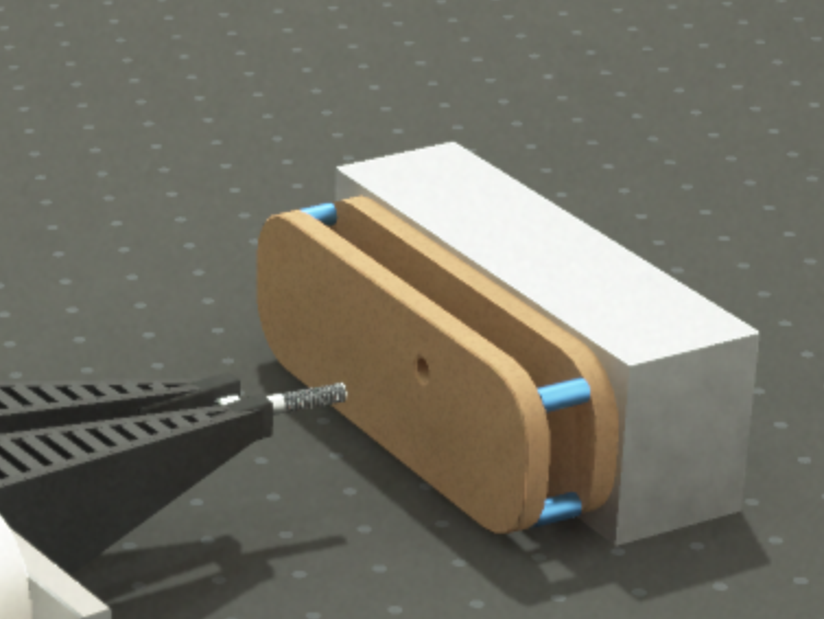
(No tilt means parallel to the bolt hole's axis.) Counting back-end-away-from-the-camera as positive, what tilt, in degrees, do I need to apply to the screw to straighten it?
-6 degrees
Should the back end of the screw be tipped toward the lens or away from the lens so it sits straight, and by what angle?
Toward the lens, 6°
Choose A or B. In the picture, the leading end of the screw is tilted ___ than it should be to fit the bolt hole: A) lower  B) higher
A
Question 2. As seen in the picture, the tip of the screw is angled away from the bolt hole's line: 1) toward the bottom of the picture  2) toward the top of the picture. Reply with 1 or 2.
1
